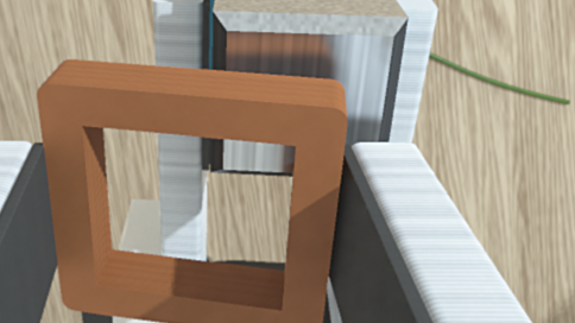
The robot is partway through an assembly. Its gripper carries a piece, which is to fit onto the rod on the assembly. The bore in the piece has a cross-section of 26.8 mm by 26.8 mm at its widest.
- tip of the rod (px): (303, 107)
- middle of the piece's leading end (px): (196, 187)
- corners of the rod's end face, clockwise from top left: (227, 30), (393, 36), (373, 176), (223, 169)
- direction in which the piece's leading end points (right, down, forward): [0.17, -0.42, 0.89]
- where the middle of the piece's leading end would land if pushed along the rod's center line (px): (198, 179)

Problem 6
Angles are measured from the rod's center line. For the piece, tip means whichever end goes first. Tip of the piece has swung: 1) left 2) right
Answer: 2

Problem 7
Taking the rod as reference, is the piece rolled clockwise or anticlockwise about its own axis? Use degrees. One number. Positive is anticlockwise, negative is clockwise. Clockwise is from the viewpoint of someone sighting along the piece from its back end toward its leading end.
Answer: 0

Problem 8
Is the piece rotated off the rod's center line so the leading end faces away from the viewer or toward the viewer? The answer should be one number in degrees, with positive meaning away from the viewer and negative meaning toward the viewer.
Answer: -1

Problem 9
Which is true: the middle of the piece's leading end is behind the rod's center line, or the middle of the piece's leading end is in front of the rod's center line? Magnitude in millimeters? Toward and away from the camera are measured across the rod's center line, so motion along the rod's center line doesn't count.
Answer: behind, 12.1 mm

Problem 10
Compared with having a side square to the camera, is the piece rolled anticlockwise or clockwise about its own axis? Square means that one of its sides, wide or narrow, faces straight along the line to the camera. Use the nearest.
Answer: anticlockwise
